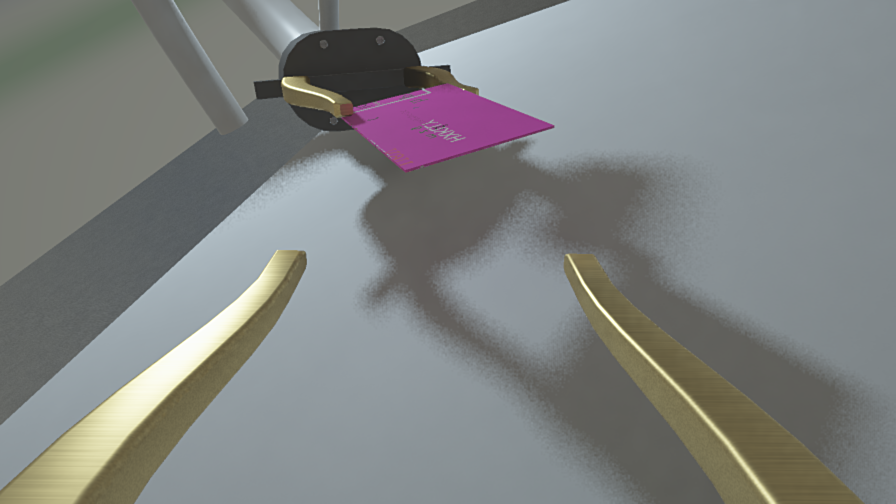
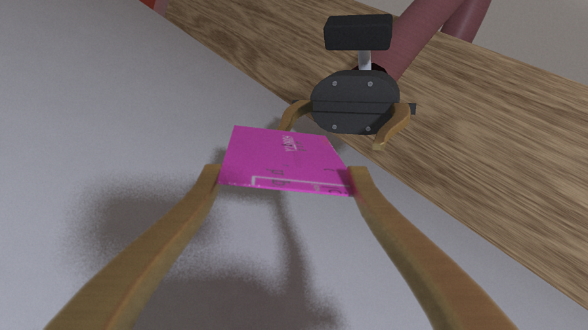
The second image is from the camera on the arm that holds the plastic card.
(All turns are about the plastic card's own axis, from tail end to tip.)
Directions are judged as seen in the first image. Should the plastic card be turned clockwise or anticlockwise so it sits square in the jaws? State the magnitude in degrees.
clockwise, 7 deg
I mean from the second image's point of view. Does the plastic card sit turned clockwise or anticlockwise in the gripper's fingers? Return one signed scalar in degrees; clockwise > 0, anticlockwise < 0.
+7
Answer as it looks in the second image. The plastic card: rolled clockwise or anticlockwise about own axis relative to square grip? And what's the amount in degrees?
clockwise, 7 deg
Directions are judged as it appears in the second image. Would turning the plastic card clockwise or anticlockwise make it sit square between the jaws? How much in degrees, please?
anticlockwise, 7 deg
